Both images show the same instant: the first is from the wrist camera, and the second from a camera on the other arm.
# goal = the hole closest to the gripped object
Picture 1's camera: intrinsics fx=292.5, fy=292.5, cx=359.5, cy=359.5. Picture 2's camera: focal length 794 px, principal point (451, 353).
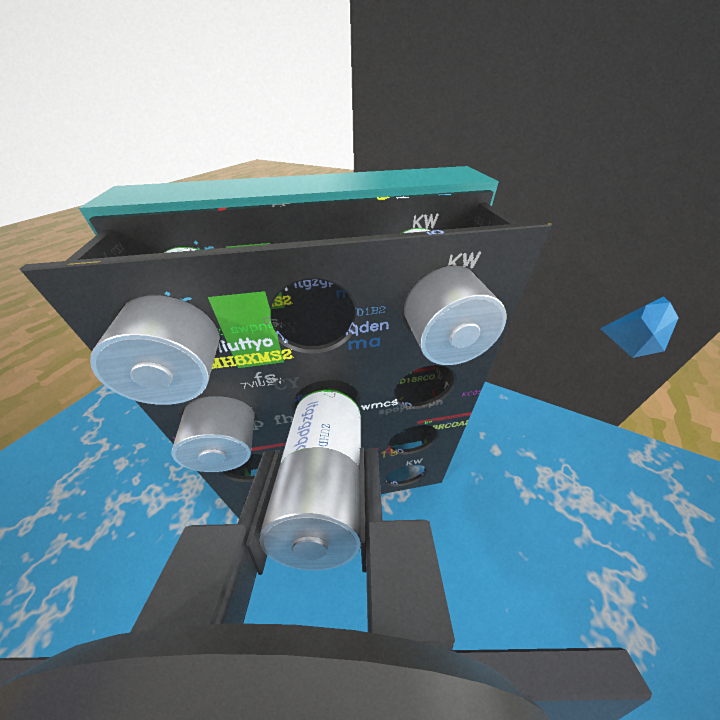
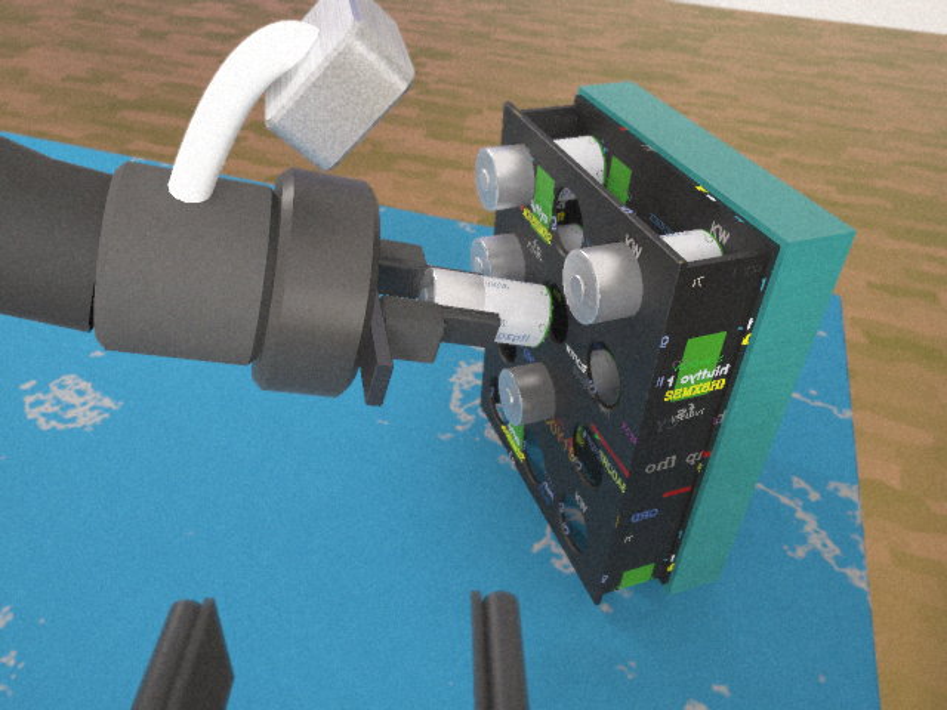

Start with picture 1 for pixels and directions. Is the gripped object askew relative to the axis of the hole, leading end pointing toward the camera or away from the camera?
Away
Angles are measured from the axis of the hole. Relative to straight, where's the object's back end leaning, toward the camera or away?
It's leaning toward the camera.
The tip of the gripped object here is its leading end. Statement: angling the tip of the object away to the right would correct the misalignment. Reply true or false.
false
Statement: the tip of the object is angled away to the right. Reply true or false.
true
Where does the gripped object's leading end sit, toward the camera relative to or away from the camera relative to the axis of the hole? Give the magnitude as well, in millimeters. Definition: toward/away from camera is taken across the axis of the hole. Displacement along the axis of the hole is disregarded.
0.2 mm away
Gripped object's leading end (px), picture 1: (328, 415)
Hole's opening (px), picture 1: (326, 403)
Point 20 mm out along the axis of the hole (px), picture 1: (331, 446)
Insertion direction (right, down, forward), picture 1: [-0.18, -0.68, 0.71]
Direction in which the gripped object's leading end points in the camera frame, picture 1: [0.00, -0.50, 0.87]
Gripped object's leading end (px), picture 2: (539, 316)
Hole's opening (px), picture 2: (552, 313)
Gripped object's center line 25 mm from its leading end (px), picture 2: (483, 308)
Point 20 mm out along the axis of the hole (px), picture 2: (508, 321)
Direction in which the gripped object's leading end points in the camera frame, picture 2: [0.94, 0.12, 0.31]
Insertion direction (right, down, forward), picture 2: [0.94, -0.18, 0.29]
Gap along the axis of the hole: 6.1 mm
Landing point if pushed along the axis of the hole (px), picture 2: (552, 313)
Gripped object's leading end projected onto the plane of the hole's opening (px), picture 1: (326, 403)
